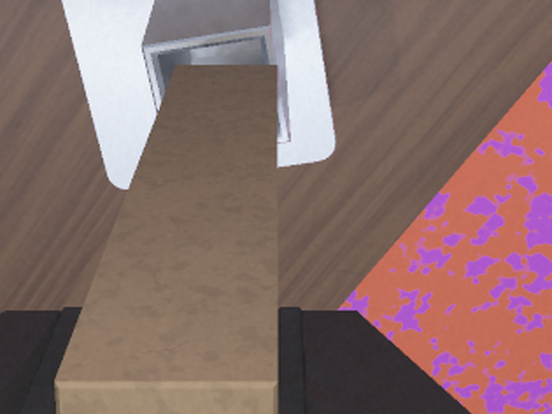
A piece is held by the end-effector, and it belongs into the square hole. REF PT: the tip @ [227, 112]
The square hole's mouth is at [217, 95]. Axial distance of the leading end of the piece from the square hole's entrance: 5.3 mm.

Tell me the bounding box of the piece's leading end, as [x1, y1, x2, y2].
[176, 64, 277, 159]

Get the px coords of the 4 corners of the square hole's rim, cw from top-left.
[156, 56], [259, 40], [276, 133], [177, 148]

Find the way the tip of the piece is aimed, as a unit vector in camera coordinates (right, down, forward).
[0.00, -0.26, 0.97]

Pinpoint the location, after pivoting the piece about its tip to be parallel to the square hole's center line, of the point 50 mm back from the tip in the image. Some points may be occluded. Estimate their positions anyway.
[214, 301]

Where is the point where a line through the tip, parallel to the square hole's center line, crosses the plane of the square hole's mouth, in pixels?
[228, 98]

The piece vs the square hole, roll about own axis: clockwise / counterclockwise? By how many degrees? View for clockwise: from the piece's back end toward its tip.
clockwise, 9°

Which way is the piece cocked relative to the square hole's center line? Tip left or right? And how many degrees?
right, 2°

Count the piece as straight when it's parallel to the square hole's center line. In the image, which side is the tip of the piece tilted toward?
Right

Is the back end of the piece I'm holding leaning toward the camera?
Yes.

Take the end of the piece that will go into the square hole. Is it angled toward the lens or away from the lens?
Away from the lens

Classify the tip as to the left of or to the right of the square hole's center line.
right

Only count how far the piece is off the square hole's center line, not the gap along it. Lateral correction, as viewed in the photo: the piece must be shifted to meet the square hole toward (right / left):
Left

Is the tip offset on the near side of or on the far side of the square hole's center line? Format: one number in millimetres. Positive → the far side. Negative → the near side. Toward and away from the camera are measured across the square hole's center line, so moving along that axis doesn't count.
0

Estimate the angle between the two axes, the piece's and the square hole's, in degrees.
8°
